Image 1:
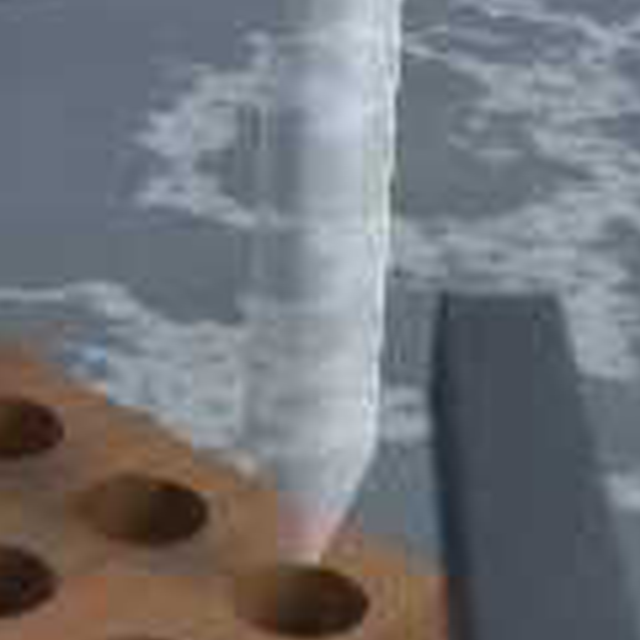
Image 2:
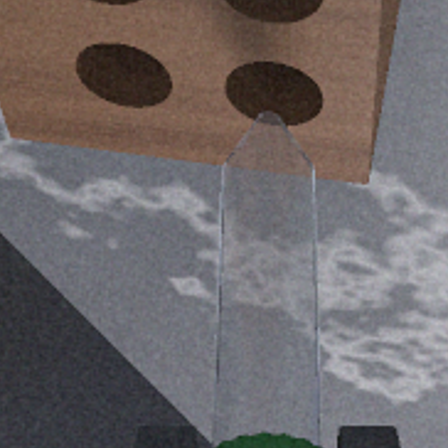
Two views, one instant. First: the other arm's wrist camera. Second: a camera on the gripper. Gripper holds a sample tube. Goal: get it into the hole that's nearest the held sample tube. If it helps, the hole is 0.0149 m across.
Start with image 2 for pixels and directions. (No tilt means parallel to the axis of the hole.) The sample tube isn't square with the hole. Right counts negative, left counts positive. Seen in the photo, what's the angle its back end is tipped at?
-8°
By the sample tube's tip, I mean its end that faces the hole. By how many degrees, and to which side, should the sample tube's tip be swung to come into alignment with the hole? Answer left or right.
8 degrees, right
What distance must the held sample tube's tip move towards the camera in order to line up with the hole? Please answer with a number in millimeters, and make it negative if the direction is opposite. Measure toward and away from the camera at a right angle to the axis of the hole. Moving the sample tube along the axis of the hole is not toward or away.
0
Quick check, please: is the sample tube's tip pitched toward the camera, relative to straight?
No
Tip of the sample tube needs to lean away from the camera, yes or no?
No
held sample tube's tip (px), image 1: x=301, y=561
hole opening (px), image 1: x=296, y=599
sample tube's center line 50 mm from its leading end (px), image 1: x=330, y=78
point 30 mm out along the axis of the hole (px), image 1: x=326, y=343
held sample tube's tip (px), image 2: x=268, y=119
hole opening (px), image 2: x=273, y=94
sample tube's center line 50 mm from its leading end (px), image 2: x=267, y=390
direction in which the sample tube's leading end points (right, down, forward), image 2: [0.01, -0.79, 0.61]
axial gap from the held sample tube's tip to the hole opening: 5 mm
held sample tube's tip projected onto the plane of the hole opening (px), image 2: x=273, y=94
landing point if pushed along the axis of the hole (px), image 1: x=296, y=599
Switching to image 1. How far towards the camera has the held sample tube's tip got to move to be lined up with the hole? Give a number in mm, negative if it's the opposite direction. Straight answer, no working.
0
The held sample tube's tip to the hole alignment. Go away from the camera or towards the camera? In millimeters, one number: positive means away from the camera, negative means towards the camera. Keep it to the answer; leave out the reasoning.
0
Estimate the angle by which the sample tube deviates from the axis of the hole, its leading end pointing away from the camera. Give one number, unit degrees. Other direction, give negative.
-16
